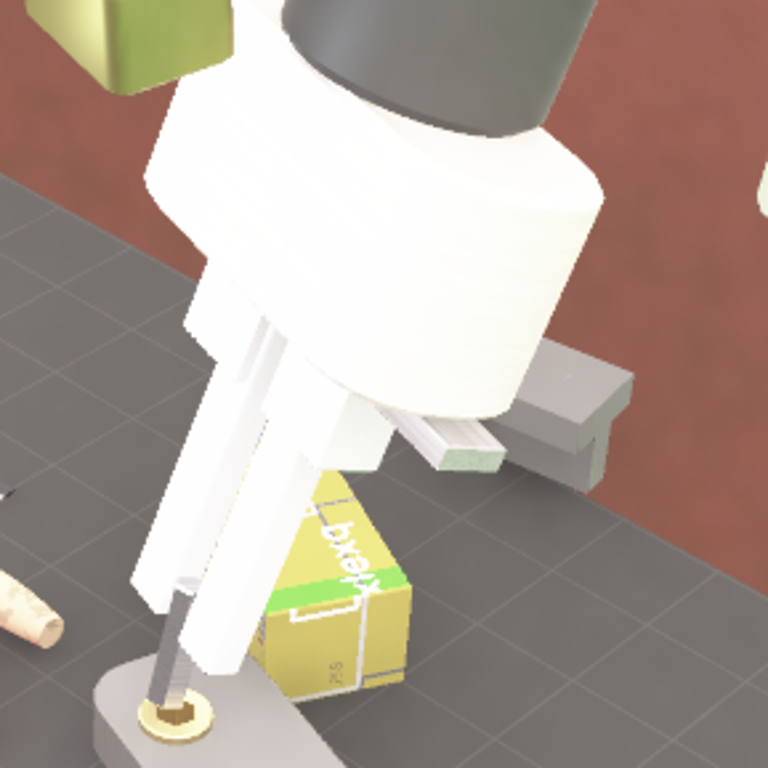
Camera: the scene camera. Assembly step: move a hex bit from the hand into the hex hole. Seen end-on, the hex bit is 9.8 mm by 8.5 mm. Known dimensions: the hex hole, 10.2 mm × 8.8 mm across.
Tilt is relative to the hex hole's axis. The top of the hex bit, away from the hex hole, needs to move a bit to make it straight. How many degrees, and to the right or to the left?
11° to the left
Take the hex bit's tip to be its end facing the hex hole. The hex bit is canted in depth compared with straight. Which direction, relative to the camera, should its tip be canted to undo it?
Away from the camera
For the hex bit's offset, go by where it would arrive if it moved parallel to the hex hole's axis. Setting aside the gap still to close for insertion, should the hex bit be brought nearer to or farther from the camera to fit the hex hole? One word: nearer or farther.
nearer
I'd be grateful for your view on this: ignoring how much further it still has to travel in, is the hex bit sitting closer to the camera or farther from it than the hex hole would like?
farther
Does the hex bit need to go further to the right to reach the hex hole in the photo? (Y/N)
Y
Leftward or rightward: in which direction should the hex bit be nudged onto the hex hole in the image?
Rightward
